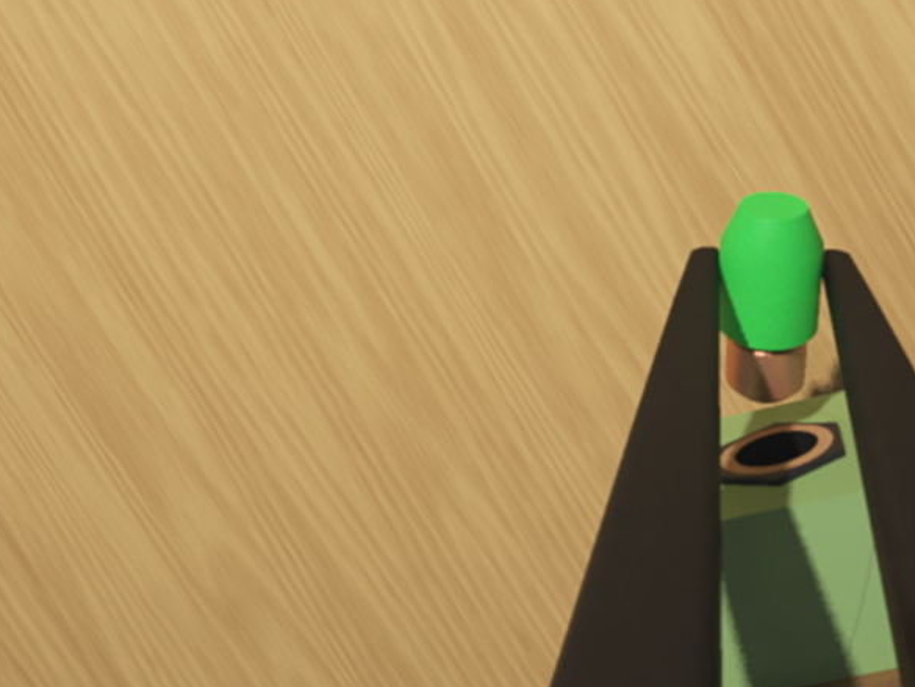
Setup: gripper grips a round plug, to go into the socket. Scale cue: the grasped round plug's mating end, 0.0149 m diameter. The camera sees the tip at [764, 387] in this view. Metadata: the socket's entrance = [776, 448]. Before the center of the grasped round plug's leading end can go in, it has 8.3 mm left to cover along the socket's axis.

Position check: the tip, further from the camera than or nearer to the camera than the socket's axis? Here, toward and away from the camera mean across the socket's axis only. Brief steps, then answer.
Tip at [764, 387], socket at [776, 448]
Gap along the axis ≈ 8.3 mm
Pushed straight in, it lands at [774, 429]
Its miss has a component of 19.1 px further from the camera
Scale that way ≈ 1.96 px/mm
Offset = 19.1 / 1.96 = 9.7 mm
Answer: further
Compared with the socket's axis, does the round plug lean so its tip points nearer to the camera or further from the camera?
further
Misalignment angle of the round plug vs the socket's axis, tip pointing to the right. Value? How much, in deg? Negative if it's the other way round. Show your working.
Tip at [764, 387]
30 mm back along its center line: [771, 243]
If it were straight, that would be at [726, 233]
The difference has a component of 40.2 px to the right
At about 5.56 px/mm, that's 40.2 / 5.56 = 7.2 mm
Its back end leans asin(7.2 / 30) = 14° that way, so its tip points to the left
Answer: -14
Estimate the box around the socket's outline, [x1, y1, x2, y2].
[734, 430, 818, 467]
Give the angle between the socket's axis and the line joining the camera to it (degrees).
69 degrees
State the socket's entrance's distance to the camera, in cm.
18.5 cm
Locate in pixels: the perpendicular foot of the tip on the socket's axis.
[765, 404]
